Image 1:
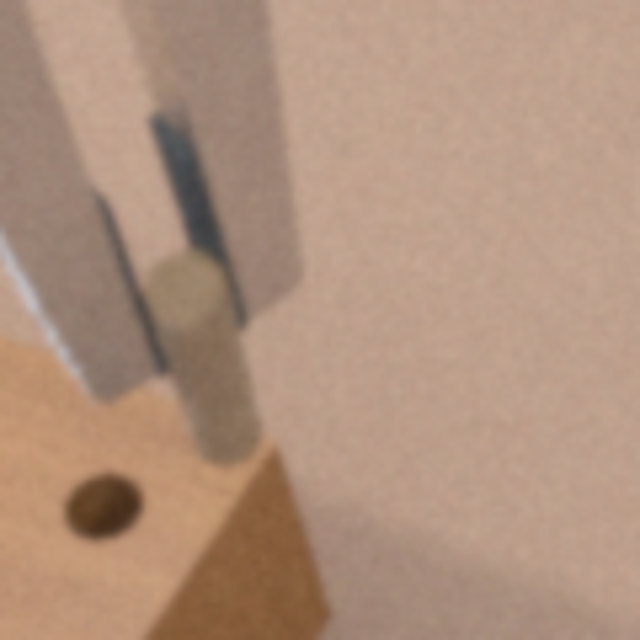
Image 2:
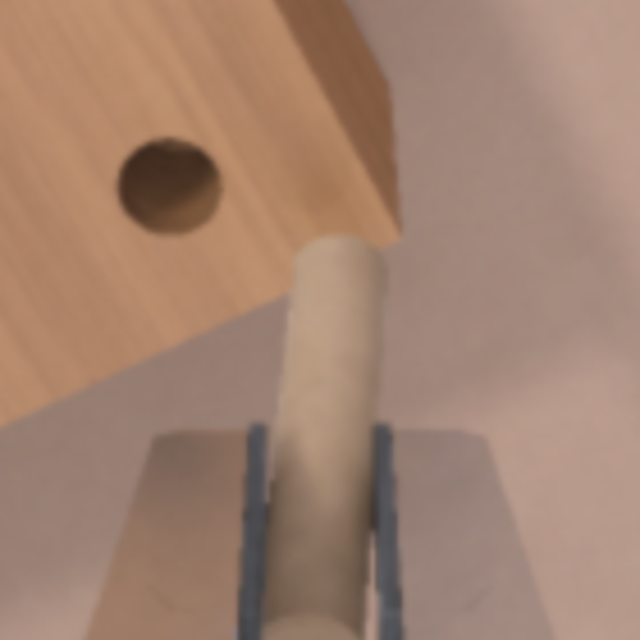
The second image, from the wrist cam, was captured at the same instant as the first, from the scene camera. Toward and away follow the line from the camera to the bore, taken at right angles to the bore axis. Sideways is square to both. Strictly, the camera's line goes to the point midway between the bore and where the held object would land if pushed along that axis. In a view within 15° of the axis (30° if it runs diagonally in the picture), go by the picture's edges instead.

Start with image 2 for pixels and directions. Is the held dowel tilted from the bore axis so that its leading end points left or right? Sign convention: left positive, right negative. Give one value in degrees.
-2
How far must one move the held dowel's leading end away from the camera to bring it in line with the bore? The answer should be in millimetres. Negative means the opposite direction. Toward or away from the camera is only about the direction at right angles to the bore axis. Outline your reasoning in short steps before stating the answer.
Image 2: leading end at (341, 267), bore at (169, 187)
Image 1: leading end at (226, 434), bore at (103, 506)
Let g be the gap along the axis, d the offset away from image 2's camera, and s the offset to the right in image 2
s ≈ 9.6 mm
In image 2 it looks 3.0 mm out along the axis: 0.38 g + 0.92 d - 0.08 s = 3.0
In image 1 it looks 1.5 mm out along the axis: 0.59 g - 0.8 d + 0.11 s = 1.5
Solving: g = 4.0 mm, d = 2.4 mm
So: -2.4
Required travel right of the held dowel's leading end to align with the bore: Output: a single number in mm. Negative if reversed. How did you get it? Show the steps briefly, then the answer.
Leading end at (341, 267), bore at (169, 187)
Gap along the axis ≈ 4.0 mm
Pushed straight in, it lands at (340, 238)
Its miss has a component of 173.8 px right
Scale that way ≈ 18.07 px/mm
Offset = 173.8 / 18.07 = 9.6 mm
So: -9.6
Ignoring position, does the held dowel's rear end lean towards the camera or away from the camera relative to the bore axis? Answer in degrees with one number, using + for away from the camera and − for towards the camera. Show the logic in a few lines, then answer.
If it were straight, the held dowel would be seen about 24° from end-on
It's seen about 40° from end-on
Its rear end leans 40 - 24 = 16° away from the camera, so its leading end points towards the camera
So: 16
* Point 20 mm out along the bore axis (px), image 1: (34, 343)
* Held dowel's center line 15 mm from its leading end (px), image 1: (206, 360)
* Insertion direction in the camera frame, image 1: [0.04, 0.58, 0.82]
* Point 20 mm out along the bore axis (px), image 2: (147, 342)
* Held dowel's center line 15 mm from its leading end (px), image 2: (324, 461)
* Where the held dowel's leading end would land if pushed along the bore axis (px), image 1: (237, 464)
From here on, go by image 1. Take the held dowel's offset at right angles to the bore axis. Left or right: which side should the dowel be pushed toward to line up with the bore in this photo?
left
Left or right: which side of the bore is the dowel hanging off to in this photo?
right
